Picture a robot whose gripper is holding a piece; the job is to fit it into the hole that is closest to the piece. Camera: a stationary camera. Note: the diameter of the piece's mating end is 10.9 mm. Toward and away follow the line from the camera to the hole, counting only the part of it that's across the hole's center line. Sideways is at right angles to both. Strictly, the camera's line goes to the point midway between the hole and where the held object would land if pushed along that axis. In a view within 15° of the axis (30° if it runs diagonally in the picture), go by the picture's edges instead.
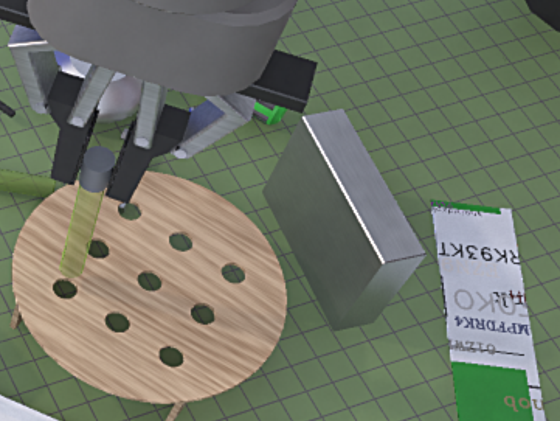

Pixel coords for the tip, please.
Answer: [71, 269]

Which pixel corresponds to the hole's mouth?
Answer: [65, 288]

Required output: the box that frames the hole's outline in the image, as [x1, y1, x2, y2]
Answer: [52, 277, 77, 299]

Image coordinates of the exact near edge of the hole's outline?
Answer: [61, 298]

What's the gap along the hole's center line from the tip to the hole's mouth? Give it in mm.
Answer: 9.1 mm

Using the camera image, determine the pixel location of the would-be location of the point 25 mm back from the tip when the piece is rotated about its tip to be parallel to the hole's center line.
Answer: [81, 238]

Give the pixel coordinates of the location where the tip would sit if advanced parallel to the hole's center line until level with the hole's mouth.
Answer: [67, 279]

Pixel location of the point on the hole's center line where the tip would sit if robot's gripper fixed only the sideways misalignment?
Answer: [68, 277]

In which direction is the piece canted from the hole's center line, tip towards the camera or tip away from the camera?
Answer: away

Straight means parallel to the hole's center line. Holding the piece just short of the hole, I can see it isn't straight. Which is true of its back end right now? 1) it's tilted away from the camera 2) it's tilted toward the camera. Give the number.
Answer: 2

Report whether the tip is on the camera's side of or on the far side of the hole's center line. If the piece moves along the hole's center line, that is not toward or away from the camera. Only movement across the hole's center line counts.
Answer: far side

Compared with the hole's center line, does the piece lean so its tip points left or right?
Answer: right

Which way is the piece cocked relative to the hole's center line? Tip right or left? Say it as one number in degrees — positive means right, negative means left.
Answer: +2

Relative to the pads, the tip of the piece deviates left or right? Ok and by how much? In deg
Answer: 3° right

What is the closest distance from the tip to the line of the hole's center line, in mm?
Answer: 5.0
